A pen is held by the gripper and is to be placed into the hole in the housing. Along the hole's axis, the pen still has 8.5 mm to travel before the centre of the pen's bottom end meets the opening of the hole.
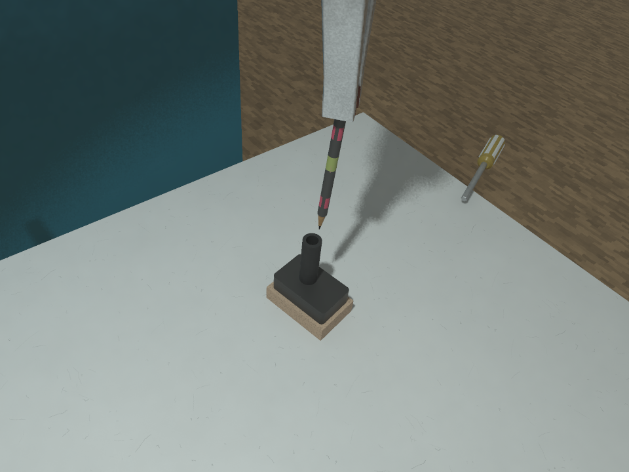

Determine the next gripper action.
Tilt the pen's back end 3° to the left and 2° nearer to the camera, pivoting on its bottom. Shift the pen 4.3 mm to the left and 4.5 mm nearer to the camera. Then slide it straight in.
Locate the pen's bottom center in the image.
x=319, y=229
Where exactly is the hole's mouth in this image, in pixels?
x=312, y=240
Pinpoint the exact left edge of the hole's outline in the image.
x=305, y=239
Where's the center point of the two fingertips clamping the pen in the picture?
x=341, y=109
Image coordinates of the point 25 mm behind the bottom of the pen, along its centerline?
x=323, y=204
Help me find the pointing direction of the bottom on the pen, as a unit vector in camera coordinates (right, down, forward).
[-0.13, 0.70, 0.70]
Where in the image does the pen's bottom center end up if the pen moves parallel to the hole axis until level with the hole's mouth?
x=318, y=236
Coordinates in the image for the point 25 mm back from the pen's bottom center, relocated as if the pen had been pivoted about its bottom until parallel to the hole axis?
x=322, y=205
